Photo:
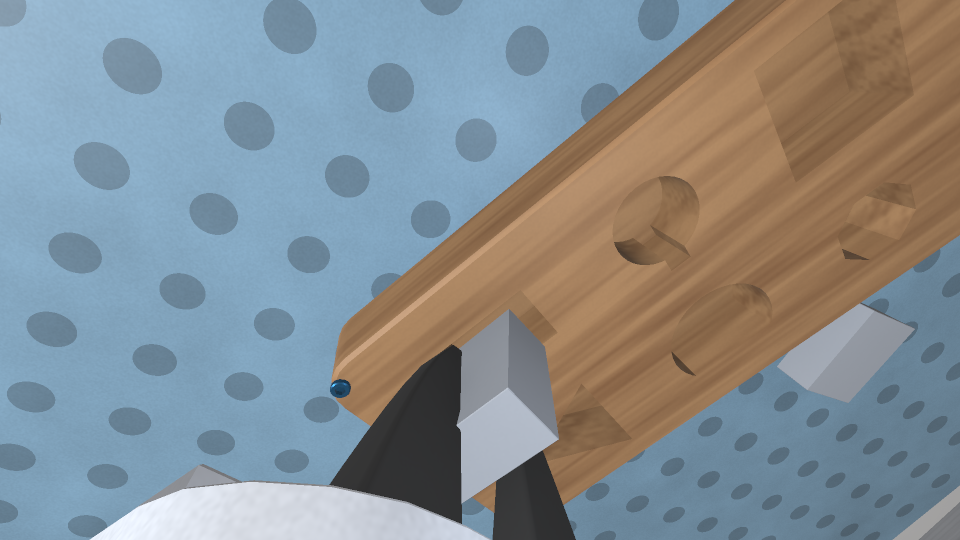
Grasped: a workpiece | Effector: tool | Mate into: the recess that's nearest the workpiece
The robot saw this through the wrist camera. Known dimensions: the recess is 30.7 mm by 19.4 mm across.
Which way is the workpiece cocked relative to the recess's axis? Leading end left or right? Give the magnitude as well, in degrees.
Right, 12°
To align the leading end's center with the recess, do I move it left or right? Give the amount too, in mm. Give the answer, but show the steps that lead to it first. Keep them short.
Leading end at (491, 355), recess at (497, 344)
Gap along the axis ≈ 3.5 mm
Pushed straight in, it lands at (488, 348)
Its miss has a component of 9.3 px left
Scale that way ≈ 3.48 px/mm
Offset = 9.3 / 3.48 = 2.7 mm
So: Right, 2.7 mm
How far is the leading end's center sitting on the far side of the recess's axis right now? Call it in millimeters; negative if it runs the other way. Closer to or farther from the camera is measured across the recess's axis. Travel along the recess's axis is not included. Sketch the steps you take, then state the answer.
Leading end at (491, 355), recess at (497, 344)
Gap along the axis ≈ 3.5 mm
Pushed straight in, it lands at (488, 348)
Its miss has a component of 0.2 px away from the camera
Scale that way ≈ 2.8 px/mm
Offset = 0.2 / 2.8 = 0.1 mm
So: 0.1
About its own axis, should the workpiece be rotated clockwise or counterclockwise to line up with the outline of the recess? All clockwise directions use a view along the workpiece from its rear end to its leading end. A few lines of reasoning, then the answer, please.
Across its leading end, its midline runs from (473, 336) to (509, 373)
Matched to the recess, that would run from (474, 335) to (507, 374)
So it's rolled about 4° counterclockwise
So: Clockwise
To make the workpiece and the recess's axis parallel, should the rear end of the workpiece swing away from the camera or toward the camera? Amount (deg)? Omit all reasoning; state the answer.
Away, 12°
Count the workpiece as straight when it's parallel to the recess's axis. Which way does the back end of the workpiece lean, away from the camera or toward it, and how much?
Toward the camera, 12 degrees.
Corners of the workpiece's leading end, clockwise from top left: (439, 363), (509, 308), (544, 346), (475, 398)
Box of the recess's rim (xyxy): [434, 289, 557, 393]
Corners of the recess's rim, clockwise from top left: (434, 356), (520, 289), (557, 332), (476, 393)
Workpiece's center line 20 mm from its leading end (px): (487, 396)
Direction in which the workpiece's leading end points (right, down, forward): [0.08, -0.31, 0.95]
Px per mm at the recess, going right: 3.5
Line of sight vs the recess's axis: 37°
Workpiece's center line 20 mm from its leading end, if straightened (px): (509, 404)
